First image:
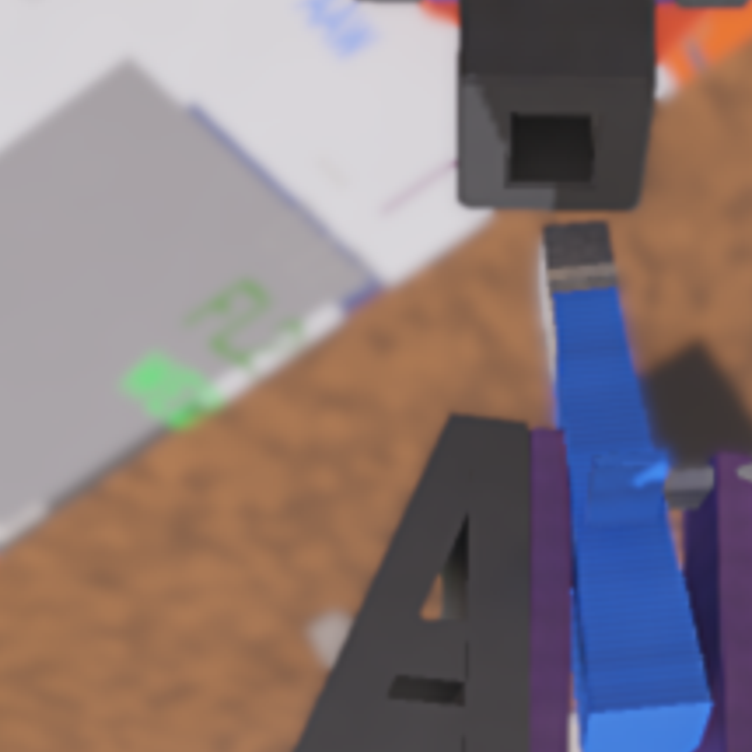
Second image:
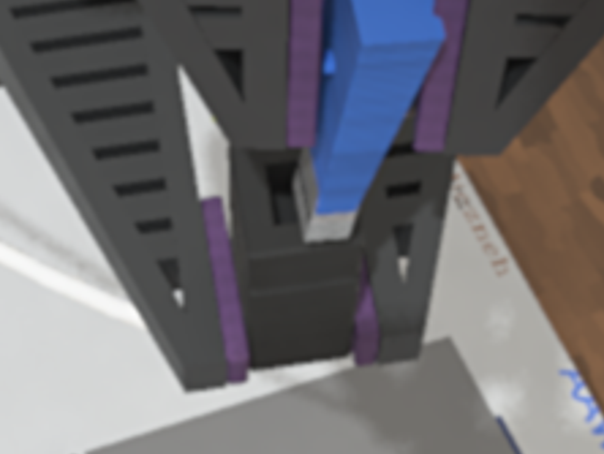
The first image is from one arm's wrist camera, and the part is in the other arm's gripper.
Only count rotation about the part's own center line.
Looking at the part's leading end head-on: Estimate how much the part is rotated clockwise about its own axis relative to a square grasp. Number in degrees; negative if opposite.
13
